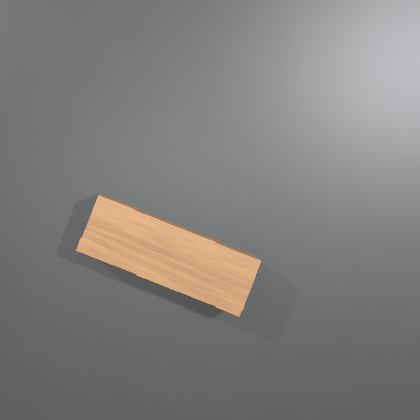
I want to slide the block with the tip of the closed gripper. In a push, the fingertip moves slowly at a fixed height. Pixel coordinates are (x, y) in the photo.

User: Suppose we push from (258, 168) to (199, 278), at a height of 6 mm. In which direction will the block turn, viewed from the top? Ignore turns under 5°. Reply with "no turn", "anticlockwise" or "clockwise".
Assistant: clockwise
